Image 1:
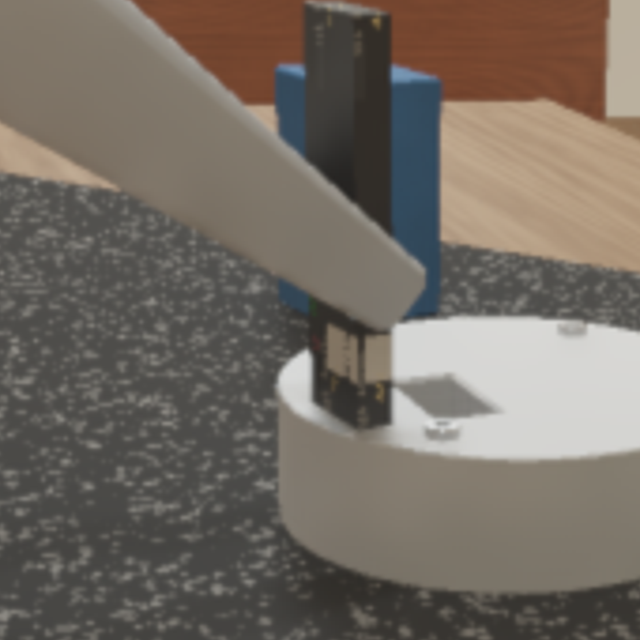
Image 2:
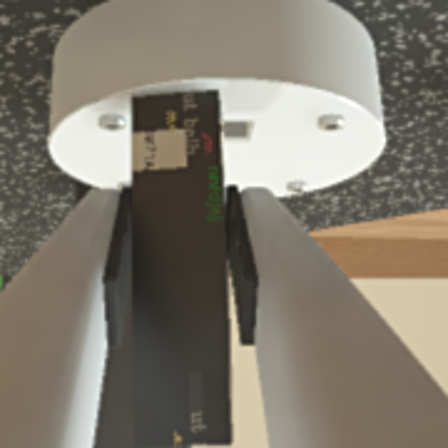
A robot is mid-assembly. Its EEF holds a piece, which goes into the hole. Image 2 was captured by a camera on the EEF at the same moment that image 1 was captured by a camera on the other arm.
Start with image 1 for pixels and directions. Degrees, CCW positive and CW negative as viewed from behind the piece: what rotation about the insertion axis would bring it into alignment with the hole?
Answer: -8°
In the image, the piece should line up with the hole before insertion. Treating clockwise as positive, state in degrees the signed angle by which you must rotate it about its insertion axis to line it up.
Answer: +8°
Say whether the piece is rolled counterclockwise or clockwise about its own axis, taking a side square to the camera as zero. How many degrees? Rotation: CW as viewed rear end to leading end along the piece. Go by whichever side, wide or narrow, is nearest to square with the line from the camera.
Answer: 26 deg counterclockwise
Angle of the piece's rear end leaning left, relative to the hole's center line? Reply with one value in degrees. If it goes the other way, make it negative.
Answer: 0
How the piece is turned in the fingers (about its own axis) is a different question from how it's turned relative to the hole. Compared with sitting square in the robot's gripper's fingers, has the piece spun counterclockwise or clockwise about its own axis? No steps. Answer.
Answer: Counterclockwise
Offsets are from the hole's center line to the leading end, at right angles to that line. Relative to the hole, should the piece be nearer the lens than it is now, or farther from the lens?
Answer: Farther
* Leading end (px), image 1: (351, 414)
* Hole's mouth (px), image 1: (445, 396)
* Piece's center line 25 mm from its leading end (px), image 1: (349, 258)
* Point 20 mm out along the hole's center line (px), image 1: (447, 278)
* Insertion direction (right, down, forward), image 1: [-0.07, 0.95, 0.30]
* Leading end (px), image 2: (176, 99)
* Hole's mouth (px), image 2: (199, 132)
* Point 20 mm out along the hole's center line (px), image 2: (200, 223)
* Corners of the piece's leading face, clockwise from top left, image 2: (130, 96), (219, 88), (221, 102), (137, 109)
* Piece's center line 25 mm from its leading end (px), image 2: (180, 228)
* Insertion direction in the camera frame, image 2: [0.00, -0.98, 0.18]
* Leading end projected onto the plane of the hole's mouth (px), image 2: (176, 96)
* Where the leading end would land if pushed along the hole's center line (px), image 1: (351, 416)
